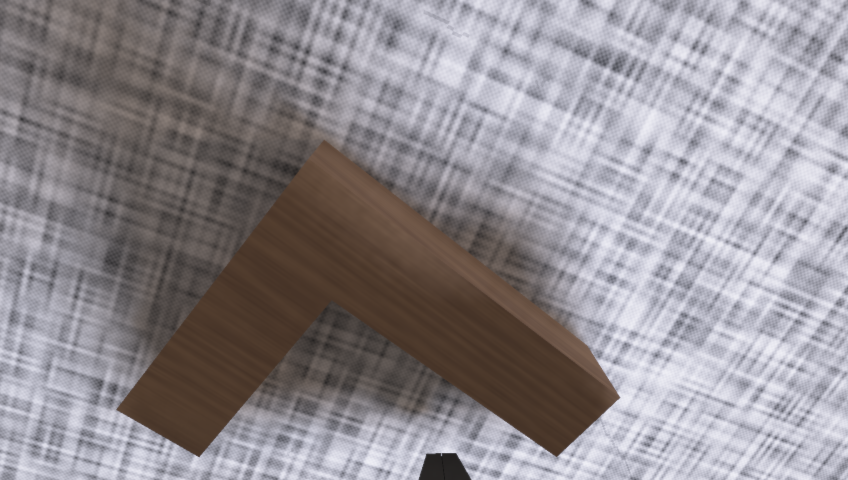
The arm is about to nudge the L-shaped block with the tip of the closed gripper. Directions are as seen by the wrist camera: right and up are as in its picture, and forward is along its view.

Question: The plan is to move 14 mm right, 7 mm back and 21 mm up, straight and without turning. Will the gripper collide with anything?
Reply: Yes

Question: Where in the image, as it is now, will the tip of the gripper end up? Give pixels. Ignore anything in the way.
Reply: [500, 391]

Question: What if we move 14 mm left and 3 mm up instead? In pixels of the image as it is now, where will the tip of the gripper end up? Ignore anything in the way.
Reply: [388, 454]
